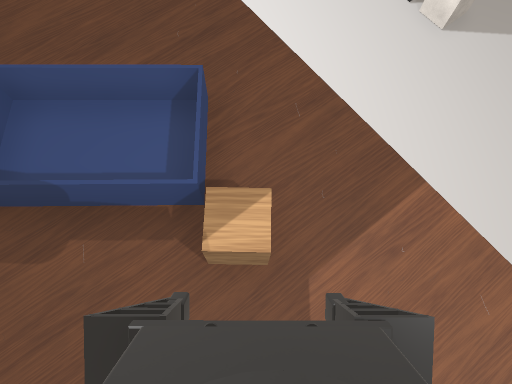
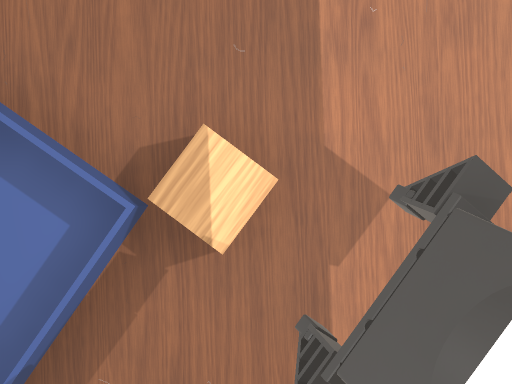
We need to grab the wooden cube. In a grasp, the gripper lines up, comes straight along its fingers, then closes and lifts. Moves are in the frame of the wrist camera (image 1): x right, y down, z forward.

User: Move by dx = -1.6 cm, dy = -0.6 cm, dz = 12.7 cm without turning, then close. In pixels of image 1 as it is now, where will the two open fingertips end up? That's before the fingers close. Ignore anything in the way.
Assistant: (198, 249) and (276, 250)

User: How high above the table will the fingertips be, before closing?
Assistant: 5.0 cm

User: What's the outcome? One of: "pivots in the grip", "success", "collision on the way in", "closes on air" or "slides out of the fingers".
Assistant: success

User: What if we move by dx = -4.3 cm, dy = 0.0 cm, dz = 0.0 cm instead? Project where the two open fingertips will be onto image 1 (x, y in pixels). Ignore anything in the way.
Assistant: (97, 305) and (233, 306)

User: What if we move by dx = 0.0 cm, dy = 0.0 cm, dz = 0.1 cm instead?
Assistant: (189, 305) and (324, 305)

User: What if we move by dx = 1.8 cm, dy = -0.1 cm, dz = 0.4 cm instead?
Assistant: (228, 301) and (360, 301)

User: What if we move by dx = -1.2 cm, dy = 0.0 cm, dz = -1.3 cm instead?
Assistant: (155, 314) and (302, 315)
